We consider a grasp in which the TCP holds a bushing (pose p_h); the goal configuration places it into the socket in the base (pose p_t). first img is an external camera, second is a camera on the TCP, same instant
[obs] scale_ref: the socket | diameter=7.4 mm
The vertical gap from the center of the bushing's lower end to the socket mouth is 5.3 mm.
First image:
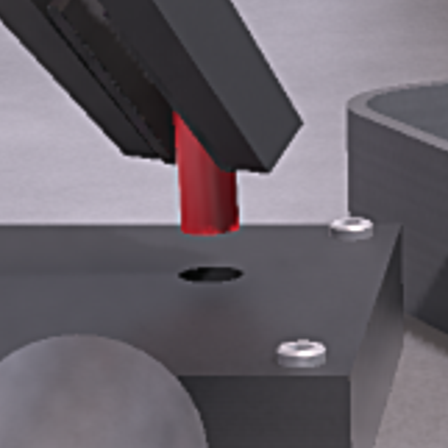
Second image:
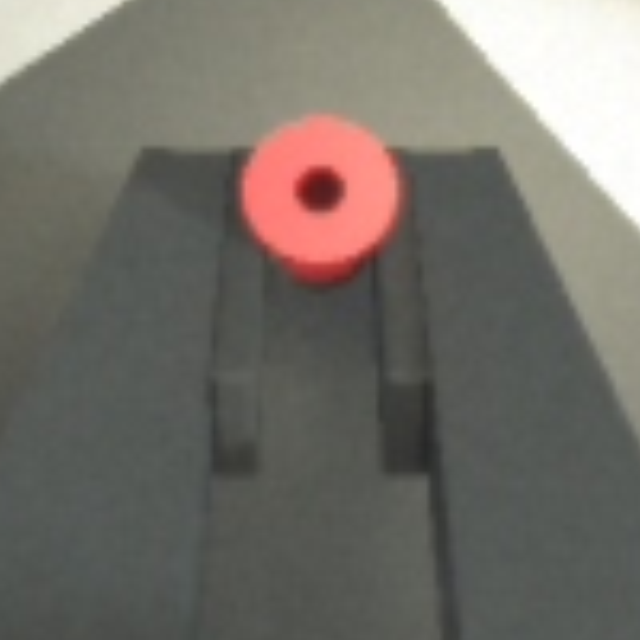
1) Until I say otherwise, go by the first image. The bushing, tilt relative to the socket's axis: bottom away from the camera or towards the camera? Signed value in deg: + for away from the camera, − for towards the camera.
-2
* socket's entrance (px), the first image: (211, 274)
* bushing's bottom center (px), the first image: (210, 228)
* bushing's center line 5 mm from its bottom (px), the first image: (207, 185)
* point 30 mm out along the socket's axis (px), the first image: (203, 14)
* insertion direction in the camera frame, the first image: [0.02, 0.98, 0.19]
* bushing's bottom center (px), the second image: (320, 234)
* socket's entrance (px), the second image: (317, 245)
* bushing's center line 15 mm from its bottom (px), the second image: (320, 206)
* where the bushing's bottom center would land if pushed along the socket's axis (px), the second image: (316, 243)
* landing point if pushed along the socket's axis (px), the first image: (212, 274)
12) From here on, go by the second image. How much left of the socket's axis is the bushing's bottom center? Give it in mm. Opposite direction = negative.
0.1
